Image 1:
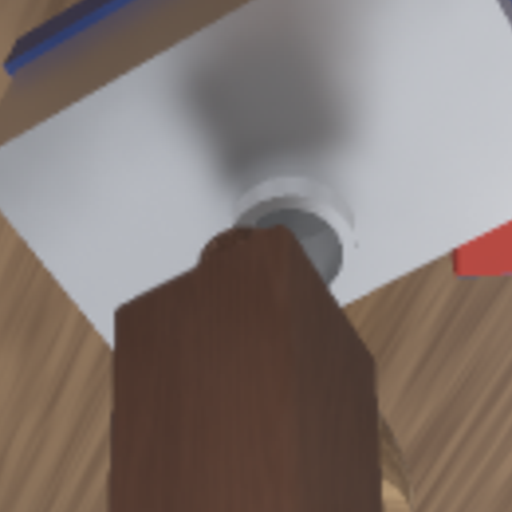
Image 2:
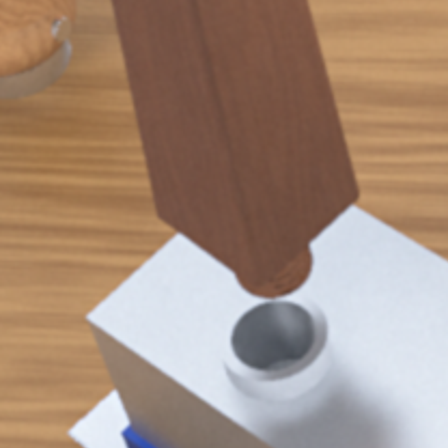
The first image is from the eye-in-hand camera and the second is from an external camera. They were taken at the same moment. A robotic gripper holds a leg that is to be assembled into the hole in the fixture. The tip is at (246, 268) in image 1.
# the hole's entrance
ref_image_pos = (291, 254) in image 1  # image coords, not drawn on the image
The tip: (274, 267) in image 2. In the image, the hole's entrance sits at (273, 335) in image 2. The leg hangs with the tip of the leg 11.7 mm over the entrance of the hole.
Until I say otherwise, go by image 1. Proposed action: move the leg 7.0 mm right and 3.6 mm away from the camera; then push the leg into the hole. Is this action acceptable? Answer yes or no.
No. Tilt the leg's rear end 2.9° left, pivoting on its tip. Then make that move, and push it straight in.
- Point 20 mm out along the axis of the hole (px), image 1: (289, 318)
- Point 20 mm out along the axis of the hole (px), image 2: (256, 274)
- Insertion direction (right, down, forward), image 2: [0.05, 0.67, 0.74]
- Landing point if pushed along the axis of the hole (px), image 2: (283, 303)
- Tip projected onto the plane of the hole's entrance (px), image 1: (249, 233)
